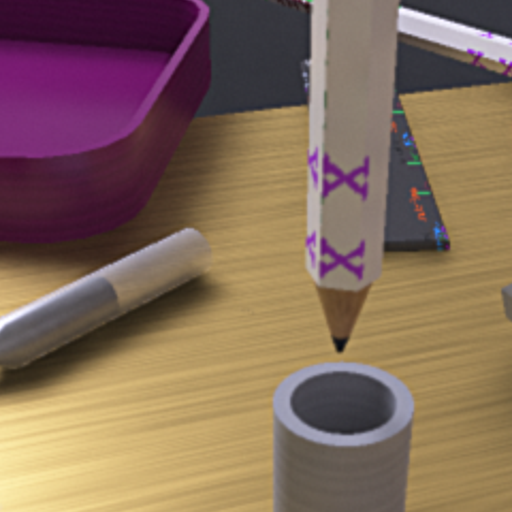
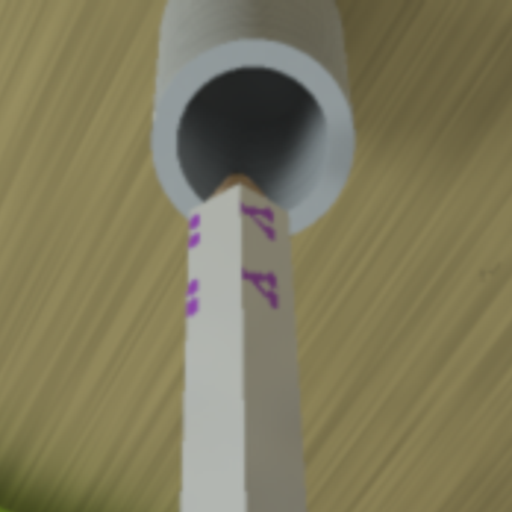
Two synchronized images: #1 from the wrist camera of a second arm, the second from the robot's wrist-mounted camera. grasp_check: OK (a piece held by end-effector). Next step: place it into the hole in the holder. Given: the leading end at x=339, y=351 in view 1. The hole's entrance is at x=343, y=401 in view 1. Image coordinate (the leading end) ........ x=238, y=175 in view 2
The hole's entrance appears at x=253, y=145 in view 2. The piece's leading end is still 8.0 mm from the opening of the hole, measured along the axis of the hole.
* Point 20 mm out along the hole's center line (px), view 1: x=348, y=284
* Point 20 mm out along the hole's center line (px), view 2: x=254, y=239
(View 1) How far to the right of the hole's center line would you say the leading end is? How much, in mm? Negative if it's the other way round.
-0.9
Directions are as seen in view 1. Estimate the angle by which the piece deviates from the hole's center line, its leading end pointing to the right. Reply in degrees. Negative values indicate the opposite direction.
0
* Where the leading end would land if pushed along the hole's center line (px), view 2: x=238, y=139
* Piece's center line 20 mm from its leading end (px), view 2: x=239, y=275
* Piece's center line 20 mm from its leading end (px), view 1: x=345, y=227
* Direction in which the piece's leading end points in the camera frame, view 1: [-0.05, 0.82, 0.57]
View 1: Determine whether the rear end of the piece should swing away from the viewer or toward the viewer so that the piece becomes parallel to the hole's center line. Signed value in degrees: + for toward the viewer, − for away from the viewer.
0
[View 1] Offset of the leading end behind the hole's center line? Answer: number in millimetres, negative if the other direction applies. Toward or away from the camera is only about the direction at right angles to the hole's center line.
1.4
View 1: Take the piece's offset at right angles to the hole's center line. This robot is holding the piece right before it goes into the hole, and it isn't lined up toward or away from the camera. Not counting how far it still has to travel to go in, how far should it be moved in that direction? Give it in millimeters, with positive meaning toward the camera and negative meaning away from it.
+1.4 mm
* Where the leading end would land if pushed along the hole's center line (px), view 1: x=337, y=396
